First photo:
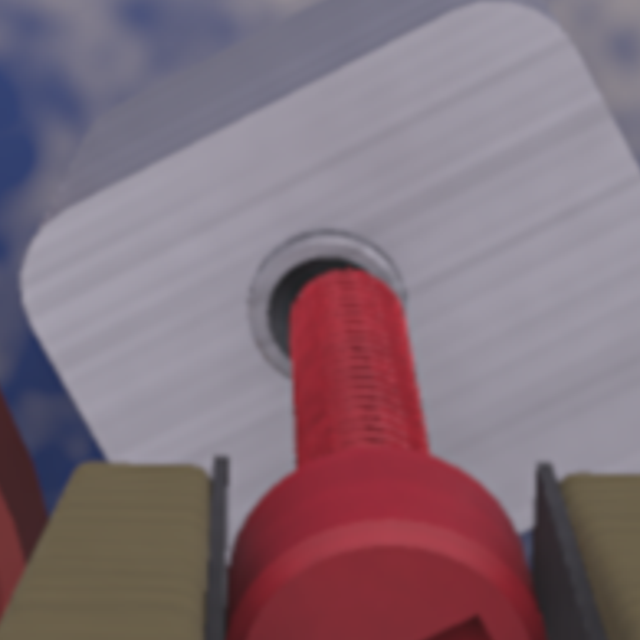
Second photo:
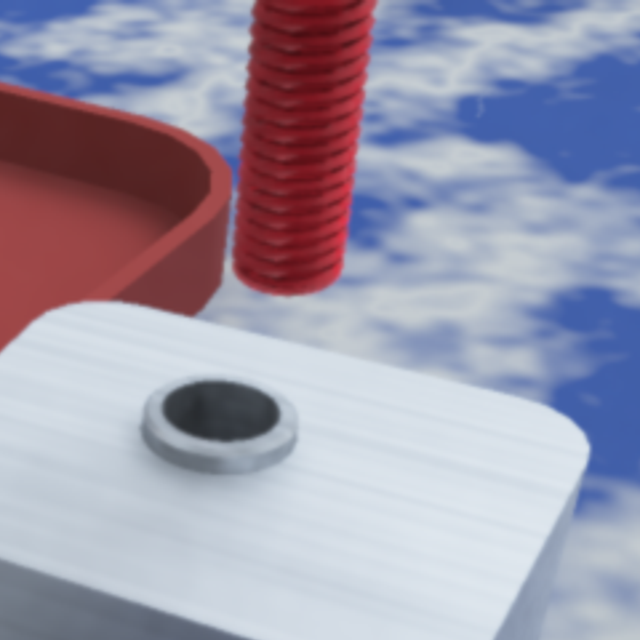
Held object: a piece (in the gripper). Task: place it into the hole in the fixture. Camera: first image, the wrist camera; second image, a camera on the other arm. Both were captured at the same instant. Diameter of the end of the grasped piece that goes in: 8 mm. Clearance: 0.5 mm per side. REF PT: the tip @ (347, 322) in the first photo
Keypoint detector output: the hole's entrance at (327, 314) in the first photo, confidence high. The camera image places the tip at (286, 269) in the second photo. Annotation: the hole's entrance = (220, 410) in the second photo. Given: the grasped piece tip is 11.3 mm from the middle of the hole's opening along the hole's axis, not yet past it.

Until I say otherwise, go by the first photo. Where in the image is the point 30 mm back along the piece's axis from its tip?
(374, 565)

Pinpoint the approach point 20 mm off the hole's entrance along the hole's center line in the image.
(328, 425)

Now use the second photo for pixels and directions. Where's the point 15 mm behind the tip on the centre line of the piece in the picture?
(306, 73)

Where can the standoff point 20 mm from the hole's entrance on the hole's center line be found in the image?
(249, 162)

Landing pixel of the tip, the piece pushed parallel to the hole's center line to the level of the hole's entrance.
(268, 404)

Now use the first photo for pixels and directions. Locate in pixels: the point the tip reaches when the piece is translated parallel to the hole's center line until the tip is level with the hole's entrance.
(345, 268)

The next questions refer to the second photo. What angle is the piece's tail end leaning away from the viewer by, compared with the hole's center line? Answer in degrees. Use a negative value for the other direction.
-4

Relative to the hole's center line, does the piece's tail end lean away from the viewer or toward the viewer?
toward

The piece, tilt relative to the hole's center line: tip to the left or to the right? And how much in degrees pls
right, 2°

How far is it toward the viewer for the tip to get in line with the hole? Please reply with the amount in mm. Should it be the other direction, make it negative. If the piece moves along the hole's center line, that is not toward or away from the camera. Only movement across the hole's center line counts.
2
